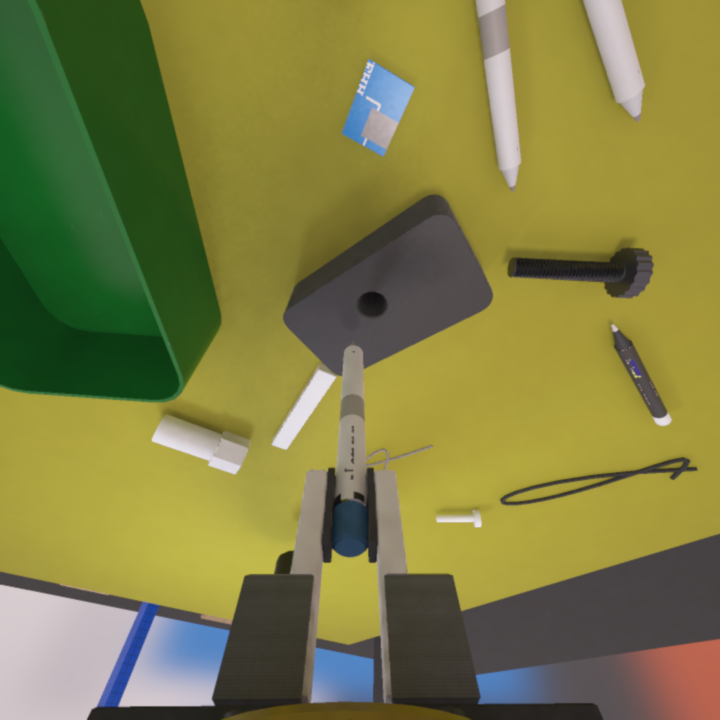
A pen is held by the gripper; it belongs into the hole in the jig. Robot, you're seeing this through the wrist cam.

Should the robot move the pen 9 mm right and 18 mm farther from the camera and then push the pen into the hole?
No. That move goes the wrong way. Tilt the pen's tail end 3 deg left and 11 deg farther from the camera, pivoting on its leading end. Shift the pen 9 mm right and 18 mm closer to the camera. Then push it straight in.
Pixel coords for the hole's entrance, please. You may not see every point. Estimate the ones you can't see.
(372, 305)
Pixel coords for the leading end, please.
(353, 342)
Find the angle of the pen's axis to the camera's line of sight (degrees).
27 deg
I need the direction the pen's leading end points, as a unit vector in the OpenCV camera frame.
[-0.01, -0.51, 0.86]
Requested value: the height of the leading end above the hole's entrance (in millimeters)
14 mm
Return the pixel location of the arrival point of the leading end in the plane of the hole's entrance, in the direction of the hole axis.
(355, 328)
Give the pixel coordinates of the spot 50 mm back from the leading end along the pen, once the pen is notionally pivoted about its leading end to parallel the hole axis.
(347, 404)
